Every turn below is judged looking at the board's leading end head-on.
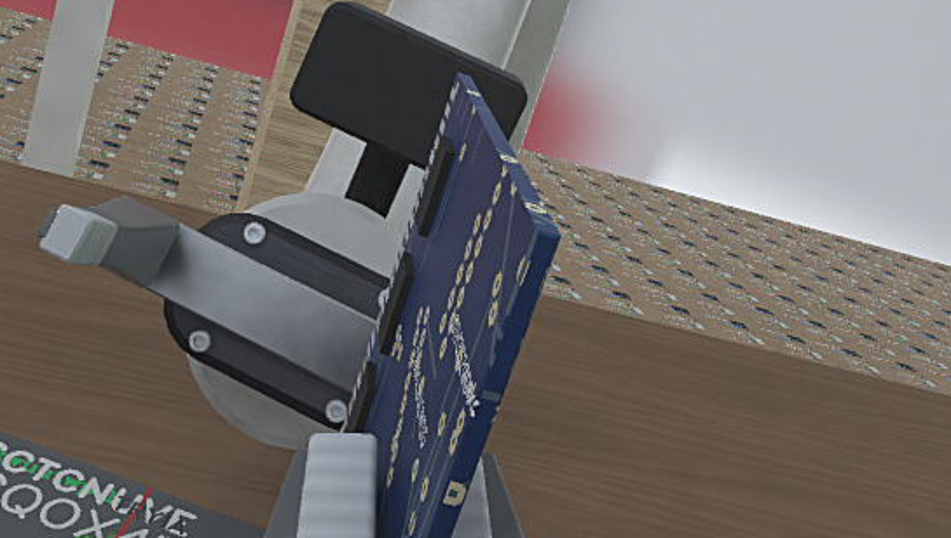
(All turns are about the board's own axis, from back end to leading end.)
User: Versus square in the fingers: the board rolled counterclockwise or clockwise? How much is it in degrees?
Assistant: counterclockwise, 16.8°

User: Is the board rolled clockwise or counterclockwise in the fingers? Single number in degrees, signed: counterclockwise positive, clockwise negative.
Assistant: 16.8
